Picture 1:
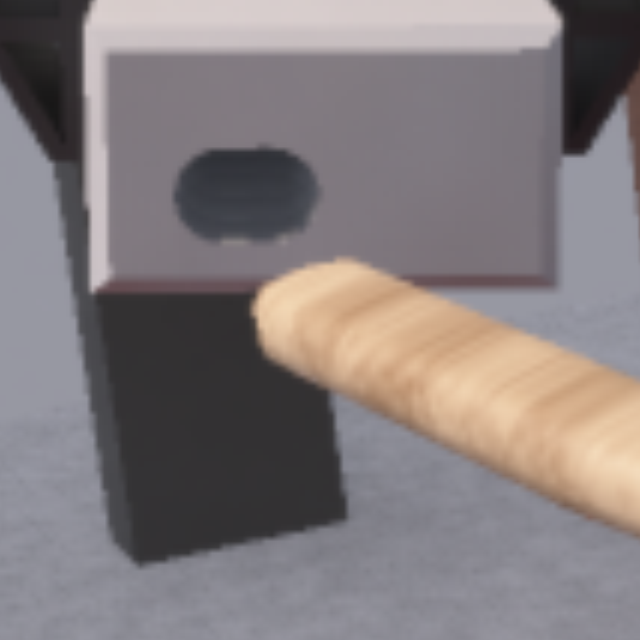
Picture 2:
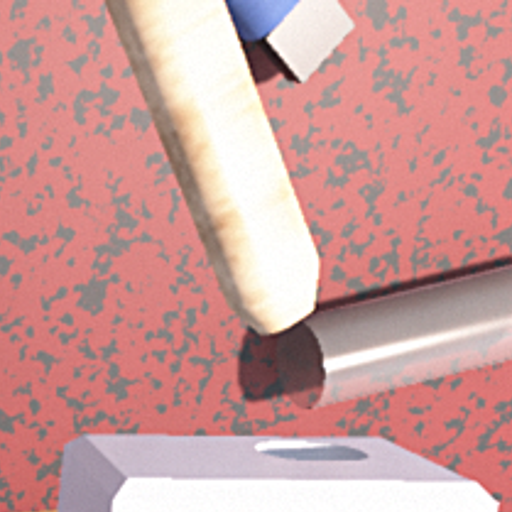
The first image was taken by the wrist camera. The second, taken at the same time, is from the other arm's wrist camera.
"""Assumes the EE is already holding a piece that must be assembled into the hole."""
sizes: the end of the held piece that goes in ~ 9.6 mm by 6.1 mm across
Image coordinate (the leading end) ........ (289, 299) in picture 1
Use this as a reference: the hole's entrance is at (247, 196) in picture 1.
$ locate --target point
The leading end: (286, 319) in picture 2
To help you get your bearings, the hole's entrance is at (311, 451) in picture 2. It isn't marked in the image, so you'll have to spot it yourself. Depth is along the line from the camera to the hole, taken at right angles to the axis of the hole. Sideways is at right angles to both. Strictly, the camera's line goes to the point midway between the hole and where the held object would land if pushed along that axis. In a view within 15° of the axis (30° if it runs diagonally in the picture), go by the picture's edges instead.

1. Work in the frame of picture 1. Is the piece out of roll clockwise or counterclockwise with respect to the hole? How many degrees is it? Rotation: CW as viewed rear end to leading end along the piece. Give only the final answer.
16.3° counterclockwise

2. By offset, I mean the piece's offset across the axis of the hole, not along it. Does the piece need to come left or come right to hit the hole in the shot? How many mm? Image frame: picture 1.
Left, 3 mm

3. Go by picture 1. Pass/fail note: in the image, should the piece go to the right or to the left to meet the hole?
To the left

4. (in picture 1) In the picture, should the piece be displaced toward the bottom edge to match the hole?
No

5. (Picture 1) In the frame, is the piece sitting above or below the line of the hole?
Below

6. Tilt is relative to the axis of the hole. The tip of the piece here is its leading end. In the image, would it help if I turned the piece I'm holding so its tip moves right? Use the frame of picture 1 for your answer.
Yes

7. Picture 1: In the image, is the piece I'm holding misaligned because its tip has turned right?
No
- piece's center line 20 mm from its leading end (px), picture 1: (450, 373)
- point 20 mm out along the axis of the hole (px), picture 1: (244, 267)
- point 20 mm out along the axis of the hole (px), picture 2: (351, 247)
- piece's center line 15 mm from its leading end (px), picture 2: (233, 182)
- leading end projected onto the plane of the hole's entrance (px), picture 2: (264, 440)
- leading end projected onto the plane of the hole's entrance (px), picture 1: (288, 253)
